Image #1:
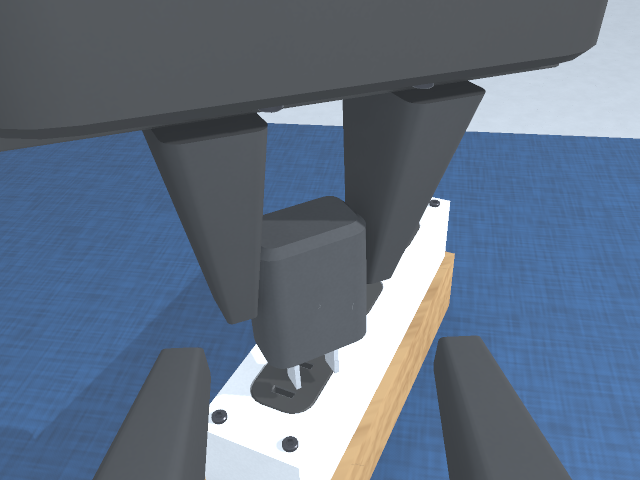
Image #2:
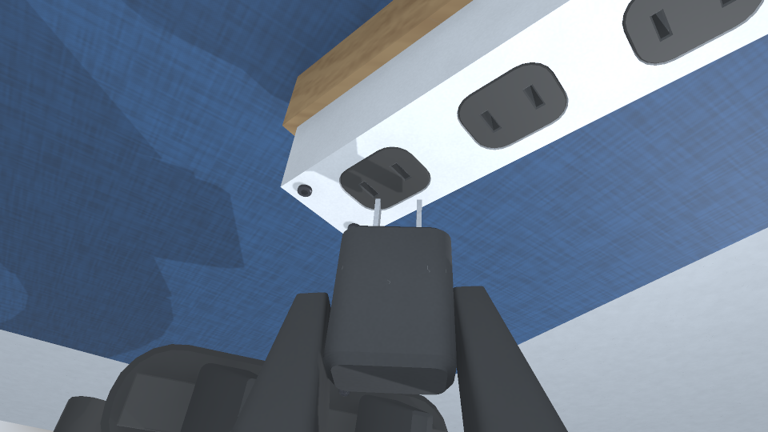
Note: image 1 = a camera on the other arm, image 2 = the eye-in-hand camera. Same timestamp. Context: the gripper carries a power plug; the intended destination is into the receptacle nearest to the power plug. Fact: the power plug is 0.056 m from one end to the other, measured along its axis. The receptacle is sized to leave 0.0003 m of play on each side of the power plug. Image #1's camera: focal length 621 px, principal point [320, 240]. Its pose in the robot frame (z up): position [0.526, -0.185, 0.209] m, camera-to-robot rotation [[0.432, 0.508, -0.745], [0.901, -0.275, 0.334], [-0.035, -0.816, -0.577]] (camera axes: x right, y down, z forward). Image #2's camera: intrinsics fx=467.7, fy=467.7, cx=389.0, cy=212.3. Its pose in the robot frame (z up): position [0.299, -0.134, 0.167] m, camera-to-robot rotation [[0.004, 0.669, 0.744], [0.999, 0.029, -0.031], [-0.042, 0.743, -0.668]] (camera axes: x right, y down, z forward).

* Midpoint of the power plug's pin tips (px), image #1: [313, 374]
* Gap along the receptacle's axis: 4.6 mm
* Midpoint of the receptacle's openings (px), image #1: [292, 377]

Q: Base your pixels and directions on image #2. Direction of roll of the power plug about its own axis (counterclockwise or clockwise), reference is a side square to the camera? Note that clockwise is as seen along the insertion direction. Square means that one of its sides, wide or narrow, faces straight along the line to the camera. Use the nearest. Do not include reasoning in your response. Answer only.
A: Counterclockwise
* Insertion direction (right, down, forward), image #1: [0.04, 0.82, 0.58]
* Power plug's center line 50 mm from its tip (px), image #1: [303, 239]
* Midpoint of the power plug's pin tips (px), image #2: [398, 205]
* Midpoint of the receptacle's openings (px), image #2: [384, 181]
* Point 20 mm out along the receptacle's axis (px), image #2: [381, 230]

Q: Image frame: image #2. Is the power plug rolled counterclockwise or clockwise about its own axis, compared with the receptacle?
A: Clockwise
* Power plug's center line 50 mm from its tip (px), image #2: [390, 356]
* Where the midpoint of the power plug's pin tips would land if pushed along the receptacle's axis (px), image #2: [399, 194]
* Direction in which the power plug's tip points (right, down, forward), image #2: [0.05, -0.74, 0.67]
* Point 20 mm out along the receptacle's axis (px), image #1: [288, 330]
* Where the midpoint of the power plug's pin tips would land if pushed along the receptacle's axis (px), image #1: [314, 384]

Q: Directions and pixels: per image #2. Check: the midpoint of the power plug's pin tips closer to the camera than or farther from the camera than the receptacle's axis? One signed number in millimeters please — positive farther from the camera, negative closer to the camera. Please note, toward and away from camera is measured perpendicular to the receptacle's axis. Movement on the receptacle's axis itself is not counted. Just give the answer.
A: 5.7

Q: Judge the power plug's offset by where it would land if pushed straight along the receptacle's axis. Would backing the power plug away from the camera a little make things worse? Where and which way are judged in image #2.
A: Yes

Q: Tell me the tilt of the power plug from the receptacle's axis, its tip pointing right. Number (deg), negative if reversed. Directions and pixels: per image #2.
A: 1
